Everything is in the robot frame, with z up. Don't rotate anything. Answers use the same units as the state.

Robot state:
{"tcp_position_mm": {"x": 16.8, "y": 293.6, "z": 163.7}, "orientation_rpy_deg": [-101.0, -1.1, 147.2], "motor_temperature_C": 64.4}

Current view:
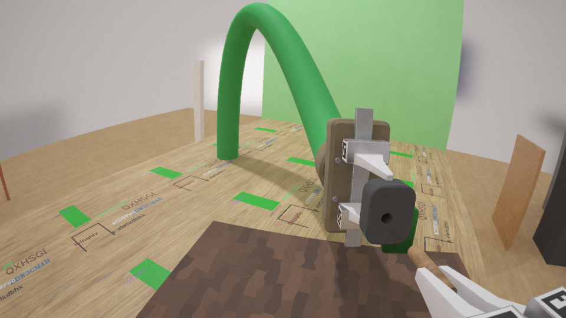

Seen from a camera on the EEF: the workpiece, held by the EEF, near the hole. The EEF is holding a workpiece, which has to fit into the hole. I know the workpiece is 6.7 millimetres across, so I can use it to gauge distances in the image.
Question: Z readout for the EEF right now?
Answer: 163.7 mm
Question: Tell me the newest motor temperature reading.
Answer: 64.4 C
